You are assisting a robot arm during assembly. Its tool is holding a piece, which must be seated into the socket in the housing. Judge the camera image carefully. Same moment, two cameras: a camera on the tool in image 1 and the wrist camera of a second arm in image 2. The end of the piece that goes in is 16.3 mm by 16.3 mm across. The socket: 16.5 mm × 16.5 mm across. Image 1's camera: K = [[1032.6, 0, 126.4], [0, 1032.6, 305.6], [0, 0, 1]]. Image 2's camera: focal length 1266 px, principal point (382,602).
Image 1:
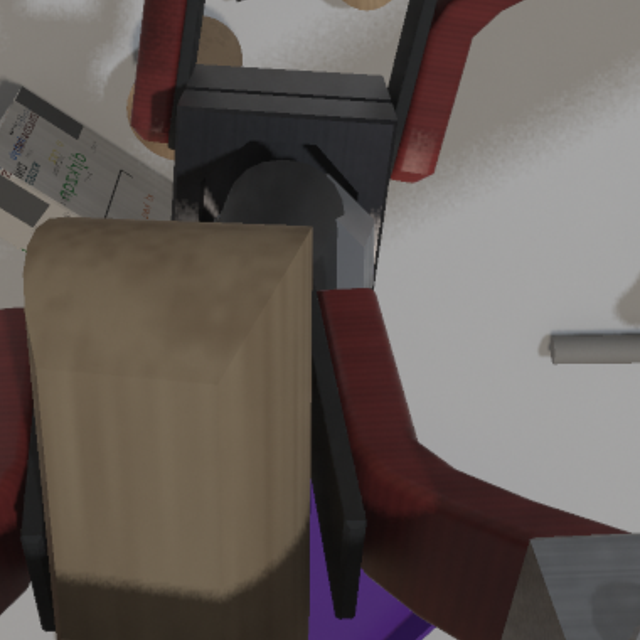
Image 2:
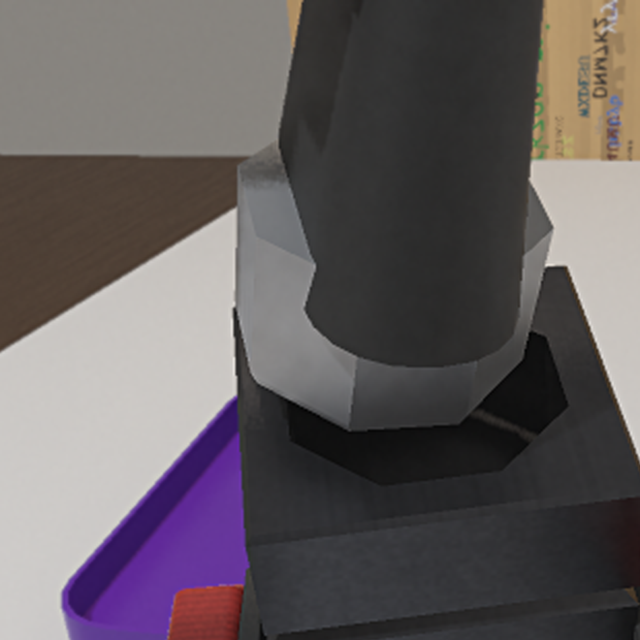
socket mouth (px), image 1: (275,217)
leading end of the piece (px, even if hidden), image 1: (296,246)
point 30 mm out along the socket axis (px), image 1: (267,341)
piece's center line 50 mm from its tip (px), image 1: (156,482)
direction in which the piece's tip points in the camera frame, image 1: [0.32, -0.35, 0.88]
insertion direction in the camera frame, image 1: [0.15, -0.41, 0.90]
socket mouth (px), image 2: (422,387)
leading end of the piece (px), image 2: (376,341)
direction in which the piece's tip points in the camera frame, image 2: [-0.11, 0.65, 0.76]
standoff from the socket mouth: 2 mm
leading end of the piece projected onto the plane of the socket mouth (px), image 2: (378,368)
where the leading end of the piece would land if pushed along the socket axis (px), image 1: (296,239)

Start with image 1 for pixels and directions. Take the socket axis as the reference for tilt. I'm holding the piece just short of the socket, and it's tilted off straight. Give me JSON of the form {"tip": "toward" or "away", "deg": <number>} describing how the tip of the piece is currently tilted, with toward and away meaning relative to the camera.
{"tip": "away", "deg": 3}

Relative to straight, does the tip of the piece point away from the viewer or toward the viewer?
away

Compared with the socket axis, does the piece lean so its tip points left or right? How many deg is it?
right, 10°

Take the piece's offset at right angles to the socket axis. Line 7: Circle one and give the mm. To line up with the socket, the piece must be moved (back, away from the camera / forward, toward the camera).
Forward, toward the camera, 2 mm

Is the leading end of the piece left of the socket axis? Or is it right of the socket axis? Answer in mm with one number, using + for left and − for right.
-2

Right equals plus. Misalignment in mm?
2 mm
